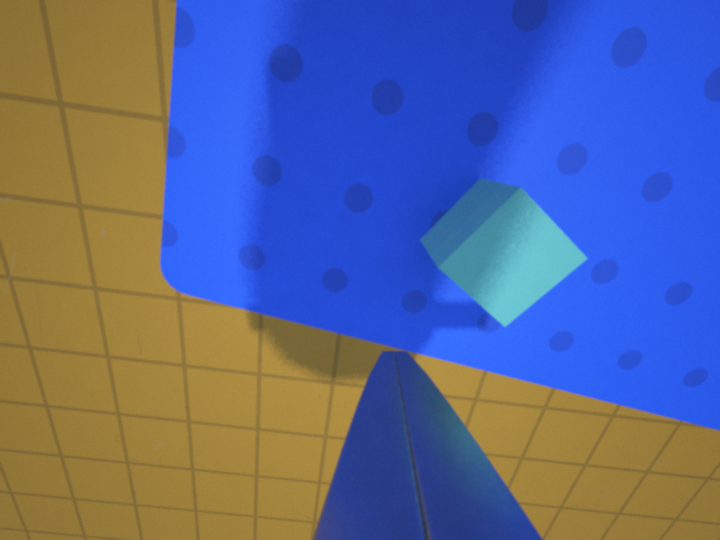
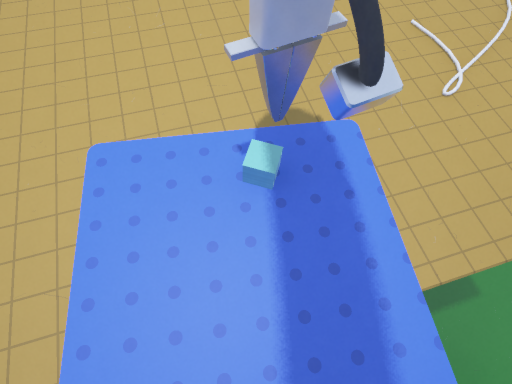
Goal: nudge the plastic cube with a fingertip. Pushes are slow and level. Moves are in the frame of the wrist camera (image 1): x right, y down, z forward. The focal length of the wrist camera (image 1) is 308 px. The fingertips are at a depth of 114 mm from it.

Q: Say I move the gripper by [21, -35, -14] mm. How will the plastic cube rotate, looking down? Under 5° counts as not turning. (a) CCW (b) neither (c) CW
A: c

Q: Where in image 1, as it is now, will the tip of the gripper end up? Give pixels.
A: [463, 265]

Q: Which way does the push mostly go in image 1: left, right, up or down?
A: up
